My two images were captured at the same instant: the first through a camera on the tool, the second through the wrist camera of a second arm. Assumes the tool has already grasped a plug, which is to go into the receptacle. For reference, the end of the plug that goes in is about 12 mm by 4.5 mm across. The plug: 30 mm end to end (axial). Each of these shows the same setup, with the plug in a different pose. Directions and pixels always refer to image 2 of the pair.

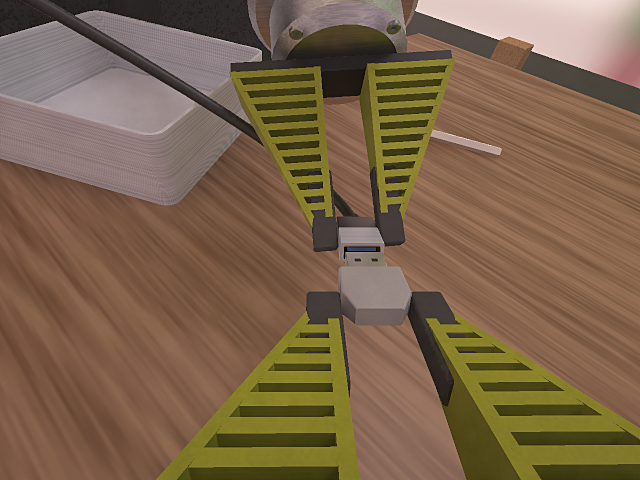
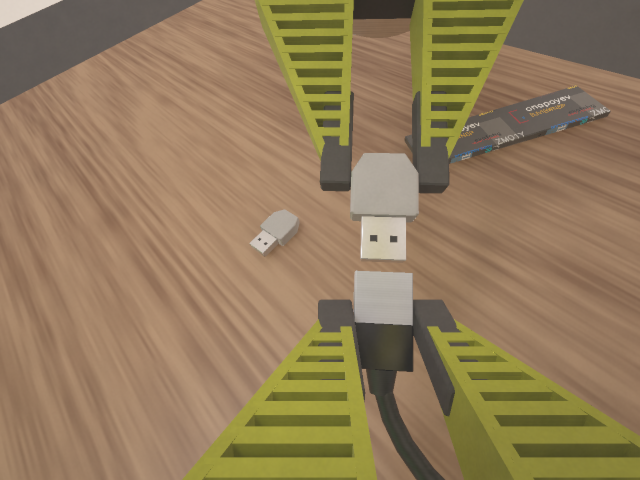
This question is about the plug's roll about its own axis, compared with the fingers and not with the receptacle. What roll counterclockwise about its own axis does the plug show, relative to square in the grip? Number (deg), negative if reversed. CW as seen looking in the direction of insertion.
0
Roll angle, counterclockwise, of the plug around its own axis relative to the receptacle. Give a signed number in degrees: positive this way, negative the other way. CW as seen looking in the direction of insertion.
0
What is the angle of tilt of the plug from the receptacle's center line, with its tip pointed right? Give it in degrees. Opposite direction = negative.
0

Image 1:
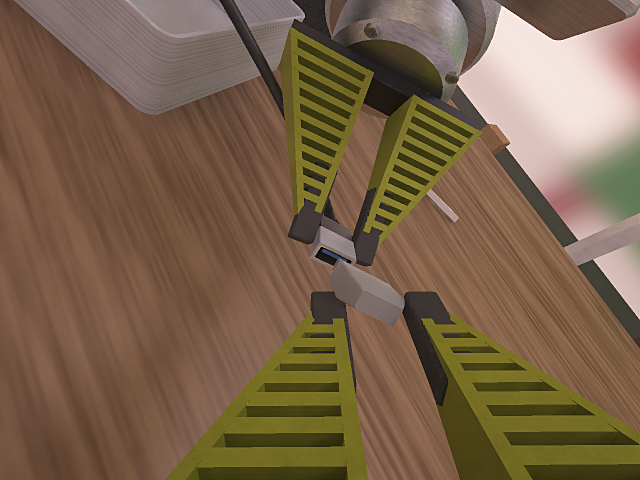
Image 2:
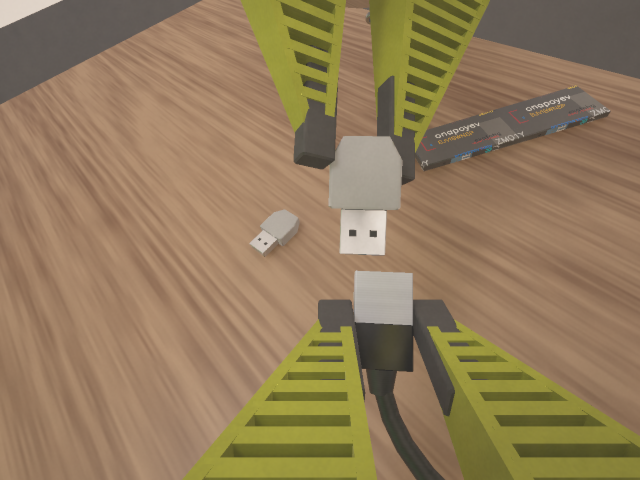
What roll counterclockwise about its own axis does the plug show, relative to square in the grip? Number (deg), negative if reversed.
-29
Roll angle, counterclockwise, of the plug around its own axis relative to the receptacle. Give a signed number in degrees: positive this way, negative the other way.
-1
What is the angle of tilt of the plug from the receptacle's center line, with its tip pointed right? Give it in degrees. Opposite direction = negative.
-1
